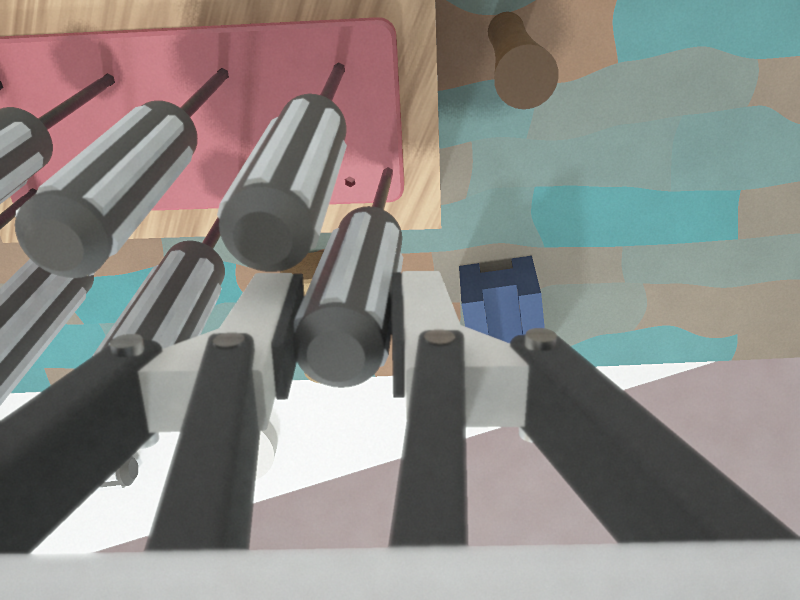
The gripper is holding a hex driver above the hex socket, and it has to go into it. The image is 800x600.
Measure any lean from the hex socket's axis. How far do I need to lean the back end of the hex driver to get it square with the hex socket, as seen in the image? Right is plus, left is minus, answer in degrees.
2.5°

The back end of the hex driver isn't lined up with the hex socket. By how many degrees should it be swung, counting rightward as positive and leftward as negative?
+2.5°

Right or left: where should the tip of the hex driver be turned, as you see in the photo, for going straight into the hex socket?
left

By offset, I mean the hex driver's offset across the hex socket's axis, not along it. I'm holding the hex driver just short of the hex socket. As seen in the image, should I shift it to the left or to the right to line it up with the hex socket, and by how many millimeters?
To the left, 11.3 mm

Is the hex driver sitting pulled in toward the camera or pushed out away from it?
Pulled in toward the camera, 7.6 mm.

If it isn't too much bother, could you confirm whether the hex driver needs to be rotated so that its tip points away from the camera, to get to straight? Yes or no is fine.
No

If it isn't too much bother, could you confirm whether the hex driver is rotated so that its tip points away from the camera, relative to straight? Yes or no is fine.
Yes

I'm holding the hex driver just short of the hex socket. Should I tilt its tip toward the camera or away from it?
Toward the camera.
